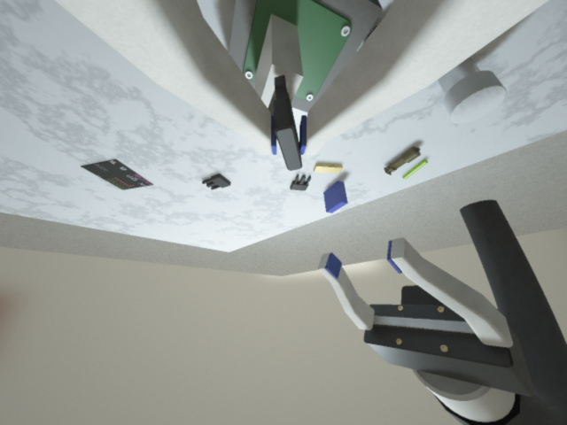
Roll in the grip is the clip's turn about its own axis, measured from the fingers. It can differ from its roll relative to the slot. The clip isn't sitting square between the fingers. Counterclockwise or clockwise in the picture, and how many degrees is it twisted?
Counterclockwise, 13°
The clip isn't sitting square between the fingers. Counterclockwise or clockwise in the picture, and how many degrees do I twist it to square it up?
Clockwise, 13°
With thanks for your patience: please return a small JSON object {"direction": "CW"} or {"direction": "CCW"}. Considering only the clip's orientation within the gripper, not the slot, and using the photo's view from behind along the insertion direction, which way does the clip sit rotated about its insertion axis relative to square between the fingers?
{"direction": "CCW"}
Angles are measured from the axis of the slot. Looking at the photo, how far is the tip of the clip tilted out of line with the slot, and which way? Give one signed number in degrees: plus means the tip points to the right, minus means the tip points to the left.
-2°
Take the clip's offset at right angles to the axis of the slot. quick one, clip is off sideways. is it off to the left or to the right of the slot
to the right
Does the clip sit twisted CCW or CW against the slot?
It sits twisted 34° CCW.
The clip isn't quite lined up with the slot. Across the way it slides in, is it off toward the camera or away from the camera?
toward
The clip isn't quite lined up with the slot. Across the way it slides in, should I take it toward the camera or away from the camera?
away
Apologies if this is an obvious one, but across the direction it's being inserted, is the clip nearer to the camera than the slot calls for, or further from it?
nearer
